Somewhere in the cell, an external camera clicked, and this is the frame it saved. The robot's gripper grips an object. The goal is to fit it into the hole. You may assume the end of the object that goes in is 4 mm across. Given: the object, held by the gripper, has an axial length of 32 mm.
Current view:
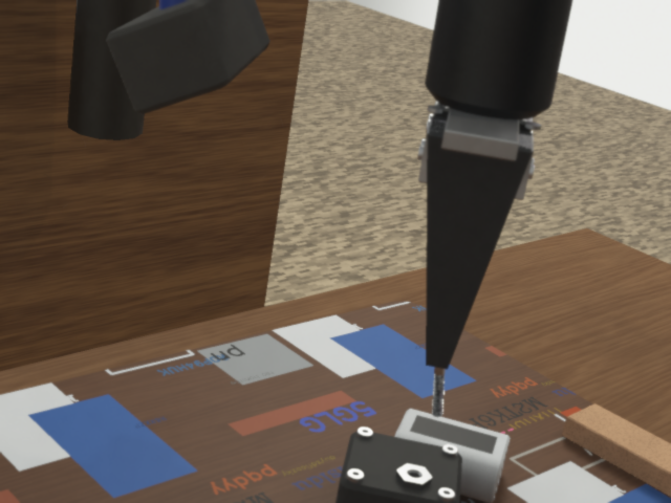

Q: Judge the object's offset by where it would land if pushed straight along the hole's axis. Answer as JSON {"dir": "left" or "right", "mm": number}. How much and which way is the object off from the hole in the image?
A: {"dir": "right", "mm": 4}
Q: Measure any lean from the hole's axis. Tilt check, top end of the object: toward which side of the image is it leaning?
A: Left
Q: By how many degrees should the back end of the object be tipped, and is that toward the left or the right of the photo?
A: 8°, toward the right.
